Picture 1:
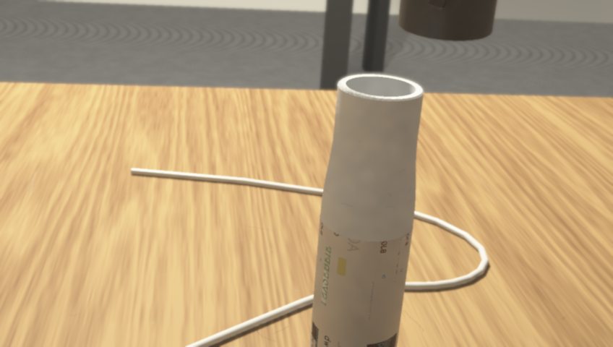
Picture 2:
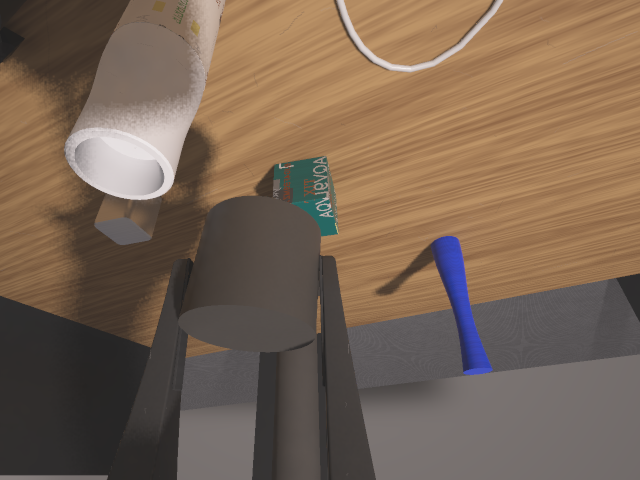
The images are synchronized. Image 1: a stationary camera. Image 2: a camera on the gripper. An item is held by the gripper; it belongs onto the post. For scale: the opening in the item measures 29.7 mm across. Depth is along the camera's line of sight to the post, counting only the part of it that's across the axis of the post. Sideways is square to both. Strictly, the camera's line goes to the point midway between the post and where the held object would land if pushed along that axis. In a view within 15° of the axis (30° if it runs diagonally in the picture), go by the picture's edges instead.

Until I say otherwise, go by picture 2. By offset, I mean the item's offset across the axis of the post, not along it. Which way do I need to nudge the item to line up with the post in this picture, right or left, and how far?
Left, 42.1 mm

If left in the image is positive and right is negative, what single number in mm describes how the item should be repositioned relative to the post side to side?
+42.1 mm

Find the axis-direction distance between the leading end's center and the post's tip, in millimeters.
13.8 mm

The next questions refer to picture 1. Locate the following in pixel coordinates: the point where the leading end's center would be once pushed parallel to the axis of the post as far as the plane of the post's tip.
(439, 64)

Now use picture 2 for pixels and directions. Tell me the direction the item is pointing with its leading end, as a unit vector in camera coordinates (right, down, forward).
[0.05, -0.84, 0.55]

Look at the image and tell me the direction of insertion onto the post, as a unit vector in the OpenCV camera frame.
[-0.03, -0.83, 0.55]

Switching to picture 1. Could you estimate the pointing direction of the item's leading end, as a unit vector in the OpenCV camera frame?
[-0.05, 0.89, 0.46]

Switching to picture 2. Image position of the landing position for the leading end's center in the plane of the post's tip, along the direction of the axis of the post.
(266, 196)

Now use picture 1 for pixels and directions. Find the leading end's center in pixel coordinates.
(444, 27)

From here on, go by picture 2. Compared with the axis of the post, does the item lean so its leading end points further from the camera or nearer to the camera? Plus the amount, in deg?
nearer, 2°

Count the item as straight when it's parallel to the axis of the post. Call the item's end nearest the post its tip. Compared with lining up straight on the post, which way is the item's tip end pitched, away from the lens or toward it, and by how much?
Toward the lens, 2°

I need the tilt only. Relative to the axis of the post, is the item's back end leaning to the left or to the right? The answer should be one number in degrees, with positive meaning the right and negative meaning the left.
-4

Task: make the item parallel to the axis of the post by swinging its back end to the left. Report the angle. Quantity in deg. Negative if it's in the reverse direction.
-4

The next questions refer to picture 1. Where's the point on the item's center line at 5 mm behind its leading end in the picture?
(446, 13)

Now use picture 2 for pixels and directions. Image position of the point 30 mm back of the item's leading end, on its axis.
(248, 329)

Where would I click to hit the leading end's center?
(264, 232)

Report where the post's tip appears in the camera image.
(121, 169)

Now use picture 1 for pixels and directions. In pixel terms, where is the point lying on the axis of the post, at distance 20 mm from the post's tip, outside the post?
(387, 25)

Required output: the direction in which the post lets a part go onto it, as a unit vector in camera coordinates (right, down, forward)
[-0.07, 0.92, 0.39]

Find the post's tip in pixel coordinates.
(380, 86)

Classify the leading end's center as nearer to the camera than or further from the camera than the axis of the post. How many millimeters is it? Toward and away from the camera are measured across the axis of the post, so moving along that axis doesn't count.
further, 37.5 mm

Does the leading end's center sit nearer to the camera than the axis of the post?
no

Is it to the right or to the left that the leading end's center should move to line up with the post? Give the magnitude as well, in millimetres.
left, 19.3 mm

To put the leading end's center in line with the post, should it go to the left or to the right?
left
